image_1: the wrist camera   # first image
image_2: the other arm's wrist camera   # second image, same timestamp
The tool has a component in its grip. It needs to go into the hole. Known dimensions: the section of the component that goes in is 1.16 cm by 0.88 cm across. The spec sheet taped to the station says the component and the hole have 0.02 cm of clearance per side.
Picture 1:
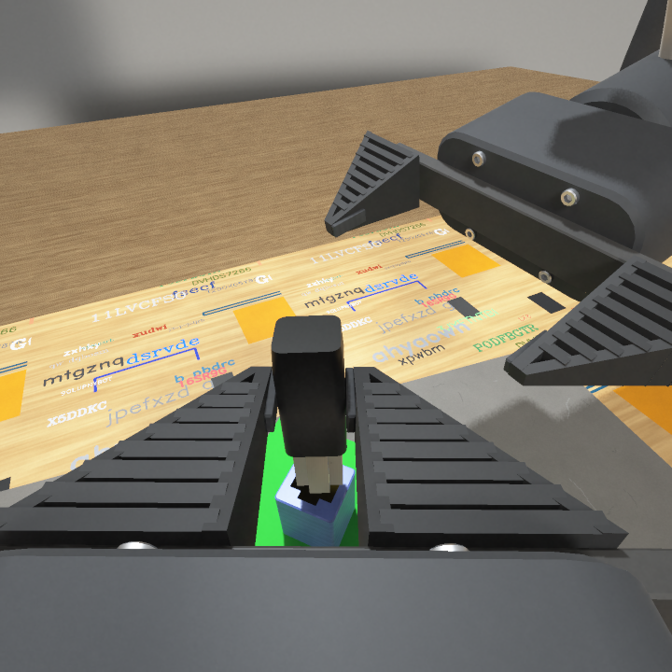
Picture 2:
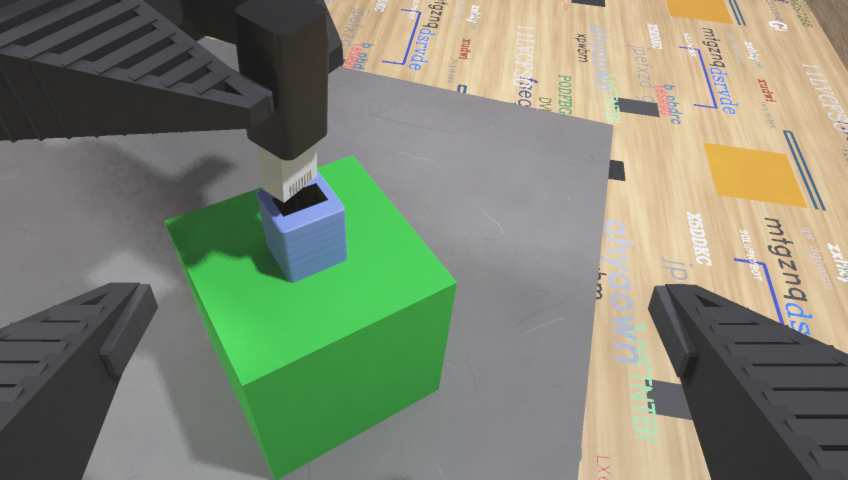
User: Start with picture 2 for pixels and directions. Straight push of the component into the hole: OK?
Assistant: Not yet. Swing the component's tail end 4° to the left and 3° further from the camera, pivoting on its bottom. Twist it 24° clockwise, as seen from its tail end. Shift the component 1.8 mm to the right. Then slide it straight in.

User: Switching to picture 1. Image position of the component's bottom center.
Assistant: (320, 474)

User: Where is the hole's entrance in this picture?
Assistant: (315, 483)

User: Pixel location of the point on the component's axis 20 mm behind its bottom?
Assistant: (315, 421)

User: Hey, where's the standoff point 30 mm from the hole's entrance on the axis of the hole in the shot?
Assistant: (308, 411)

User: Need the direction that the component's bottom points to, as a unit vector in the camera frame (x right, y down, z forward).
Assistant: [0.05, 0.81, 0.58]

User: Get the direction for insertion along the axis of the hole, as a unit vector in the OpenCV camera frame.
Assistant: [0.03, 0.76, 0.65]

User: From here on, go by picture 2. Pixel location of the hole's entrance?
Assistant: (300, 199)

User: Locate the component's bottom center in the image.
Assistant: (290, 183)

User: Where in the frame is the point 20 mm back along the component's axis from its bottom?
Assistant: (286, 117)

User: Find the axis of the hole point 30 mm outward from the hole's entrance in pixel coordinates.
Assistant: (286, 97)

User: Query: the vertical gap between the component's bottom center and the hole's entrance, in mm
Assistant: 6.0

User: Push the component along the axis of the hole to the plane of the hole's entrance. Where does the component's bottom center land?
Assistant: (292, 201)

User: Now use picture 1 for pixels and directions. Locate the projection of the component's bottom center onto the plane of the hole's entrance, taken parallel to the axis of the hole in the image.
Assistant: (321, 486)

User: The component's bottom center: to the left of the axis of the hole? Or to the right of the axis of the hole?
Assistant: right

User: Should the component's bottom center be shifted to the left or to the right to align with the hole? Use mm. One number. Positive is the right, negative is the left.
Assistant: -1.4
